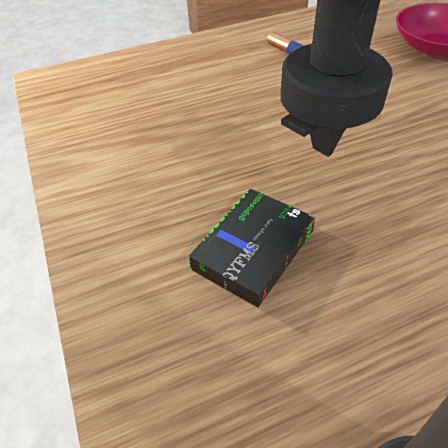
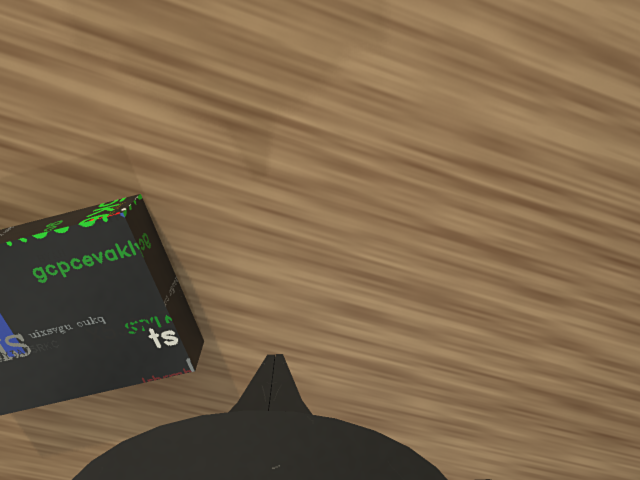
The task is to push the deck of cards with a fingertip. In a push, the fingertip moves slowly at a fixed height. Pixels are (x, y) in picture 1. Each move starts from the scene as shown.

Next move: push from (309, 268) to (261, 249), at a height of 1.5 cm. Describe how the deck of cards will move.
It slides, and turns clockwise by about 15° (seen from above).

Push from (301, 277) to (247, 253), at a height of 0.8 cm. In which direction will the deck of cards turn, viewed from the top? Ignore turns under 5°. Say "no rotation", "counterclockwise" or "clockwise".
clockwise

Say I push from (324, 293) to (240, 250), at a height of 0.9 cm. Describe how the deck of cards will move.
It slides, and turns clockwise by about 30° (seen from above).

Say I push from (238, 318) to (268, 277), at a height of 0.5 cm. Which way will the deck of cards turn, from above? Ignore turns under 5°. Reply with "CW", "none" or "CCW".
CCW

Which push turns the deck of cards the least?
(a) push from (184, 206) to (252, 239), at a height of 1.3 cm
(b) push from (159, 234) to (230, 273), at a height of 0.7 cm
(a)
